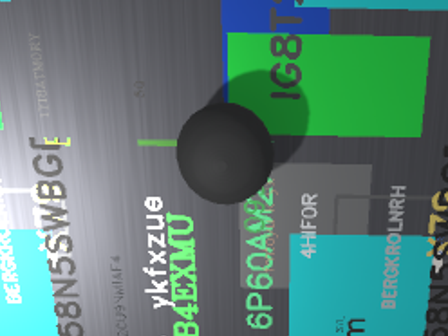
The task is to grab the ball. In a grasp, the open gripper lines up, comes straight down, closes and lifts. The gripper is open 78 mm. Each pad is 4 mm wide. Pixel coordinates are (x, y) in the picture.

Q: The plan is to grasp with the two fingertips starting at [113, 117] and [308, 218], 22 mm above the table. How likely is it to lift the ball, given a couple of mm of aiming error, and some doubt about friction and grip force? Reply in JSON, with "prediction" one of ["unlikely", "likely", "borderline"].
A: {"prediction": "borderline"}
